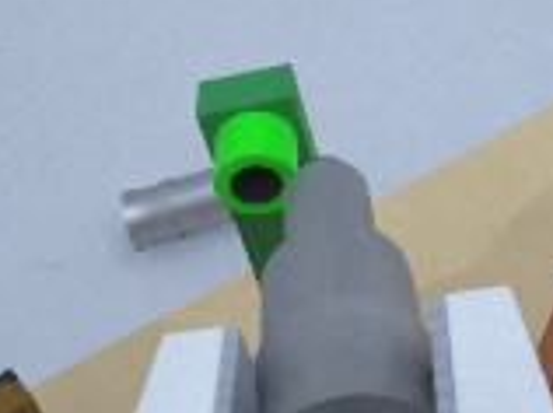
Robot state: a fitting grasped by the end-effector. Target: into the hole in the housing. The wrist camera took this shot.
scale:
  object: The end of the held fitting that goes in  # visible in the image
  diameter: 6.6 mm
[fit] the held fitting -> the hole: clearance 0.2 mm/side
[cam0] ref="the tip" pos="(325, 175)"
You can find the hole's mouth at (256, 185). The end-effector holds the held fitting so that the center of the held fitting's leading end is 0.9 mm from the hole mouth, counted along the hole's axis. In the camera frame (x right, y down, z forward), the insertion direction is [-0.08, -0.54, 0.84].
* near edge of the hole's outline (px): (255, 165)
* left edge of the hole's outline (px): (229, 186)
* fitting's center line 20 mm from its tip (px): (334, 263)
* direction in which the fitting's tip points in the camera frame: [-0.08, -0.30, 0.95]
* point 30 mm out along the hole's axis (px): (256, 385)
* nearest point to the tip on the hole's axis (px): (256, 190)
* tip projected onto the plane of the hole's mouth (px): (324, 170)
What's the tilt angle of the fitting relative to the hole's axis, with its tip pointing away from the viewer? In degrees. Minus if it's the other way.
+15
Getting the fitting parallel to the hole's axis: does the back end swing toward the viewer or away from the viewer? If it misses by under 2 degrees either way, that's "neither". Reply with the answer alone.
away
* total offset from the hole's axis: 9.1 mm
